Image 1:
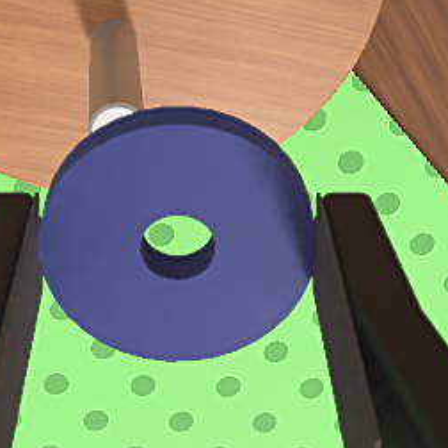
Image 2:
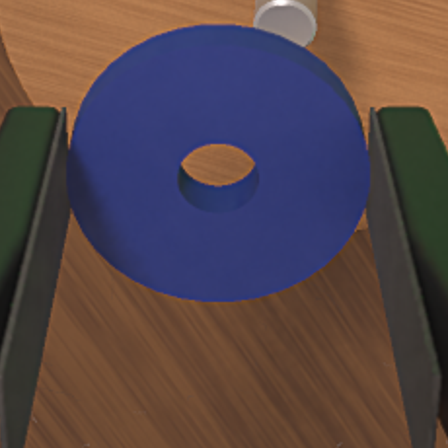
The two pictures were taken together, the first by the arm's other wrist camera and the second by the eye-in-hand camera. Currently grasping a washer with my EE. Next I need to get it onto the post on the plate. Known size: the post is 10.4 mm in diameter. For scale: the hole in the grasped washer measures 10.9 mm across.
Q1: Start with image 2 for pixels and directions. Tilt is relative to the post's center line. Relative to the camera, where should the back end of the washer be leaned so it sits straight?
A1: Away from the camera

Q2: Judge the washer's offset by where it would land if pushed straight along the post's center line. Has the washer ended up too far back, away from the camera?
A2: Yes

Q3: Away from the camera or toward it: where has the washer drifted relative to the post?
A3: Away from it
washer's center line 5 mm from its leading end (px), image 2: (218, 178)
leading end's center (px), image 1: (177, 224)
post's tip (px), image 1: (117, 130)
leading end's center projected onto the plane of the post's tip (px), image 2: (233, 32)
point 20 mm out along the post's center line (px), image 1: (120, 199)
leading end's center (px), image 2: (218, 152)
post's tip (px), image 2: (284, 28)

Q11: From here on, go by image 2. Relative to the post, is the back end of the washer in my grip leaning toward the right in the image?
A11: Yes

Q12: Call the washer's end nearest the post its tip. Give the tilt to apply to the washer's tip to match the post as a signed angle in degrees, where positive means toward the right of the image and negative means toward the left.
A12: +5°
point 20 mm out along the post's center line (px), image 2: (281, 108)
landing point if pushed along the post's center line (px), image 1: (163, 122)
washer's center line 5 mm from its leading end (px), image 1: (177, 247)

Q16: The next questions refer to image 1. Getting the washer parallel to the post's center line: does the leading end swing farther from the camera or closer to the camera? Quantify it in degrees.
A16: farther, 1°
